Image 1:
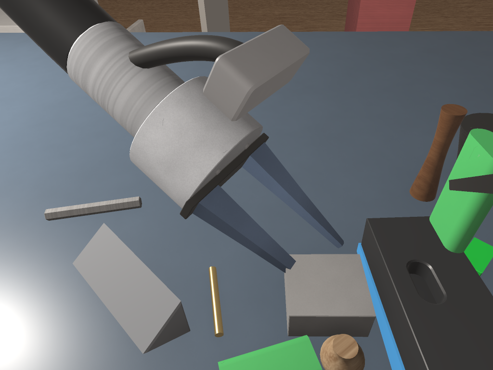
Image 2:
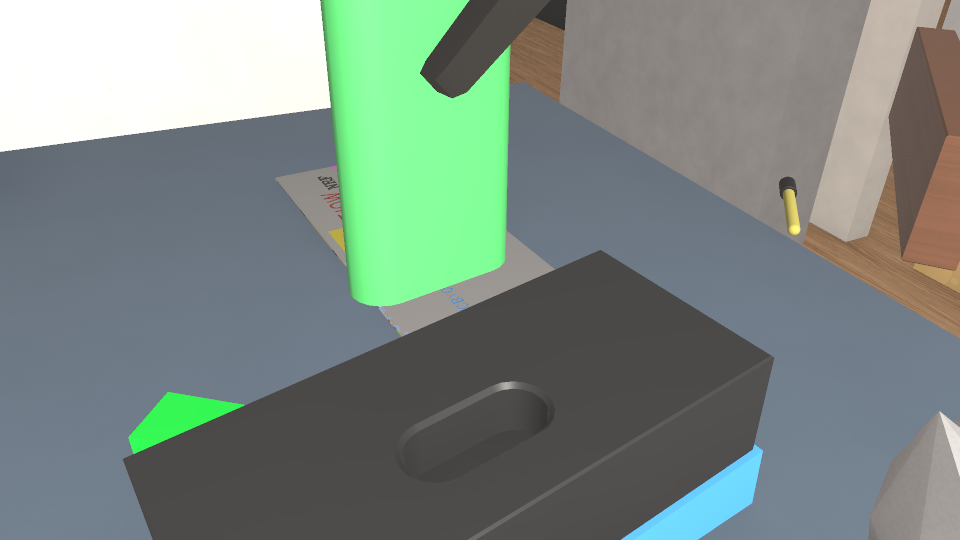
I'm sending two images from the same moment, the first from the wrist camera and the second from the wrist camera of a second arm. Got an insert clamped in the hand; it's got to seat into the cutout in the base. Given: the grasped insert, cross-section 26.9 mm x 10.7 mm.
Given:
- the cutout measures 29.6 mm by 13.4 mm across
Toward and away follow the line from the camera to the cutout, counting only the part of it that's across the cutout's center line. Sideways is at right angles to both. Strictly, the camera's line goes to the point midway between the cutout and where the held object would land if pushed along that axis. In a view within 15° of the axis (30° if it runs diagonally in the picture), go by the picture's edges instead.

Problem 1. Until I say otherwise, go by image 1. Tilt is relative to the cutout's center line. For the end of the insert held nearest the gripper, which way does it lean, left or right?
right

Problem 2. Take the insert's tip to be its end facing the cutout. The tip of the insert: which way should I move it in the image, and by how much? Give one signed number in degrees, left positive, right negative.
-4°

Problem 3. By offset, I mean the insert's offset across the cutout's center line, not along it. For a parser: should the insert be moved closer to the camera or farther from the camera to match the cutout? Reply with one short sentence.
It should be moved closer to the camera.

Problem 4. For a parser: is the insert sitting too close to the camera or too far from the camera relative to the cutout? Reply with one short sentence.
It is too far from the camera.

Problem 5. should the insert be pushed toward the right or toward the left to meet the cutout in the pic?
toward the left

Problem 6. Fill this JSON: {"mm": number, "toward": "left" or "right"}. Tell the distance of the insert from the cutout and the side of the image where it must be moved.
{"mm": 1, "toward": "left"}

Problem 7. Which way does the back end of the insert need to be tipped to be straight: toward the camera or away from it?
The back end needs to be tipped away from the camera.

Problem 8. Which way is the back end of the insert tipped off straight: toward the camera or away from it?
The back end is tipped toward the camera.

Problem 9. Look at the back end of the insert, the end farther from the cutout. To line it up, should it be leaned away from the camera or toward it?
Away
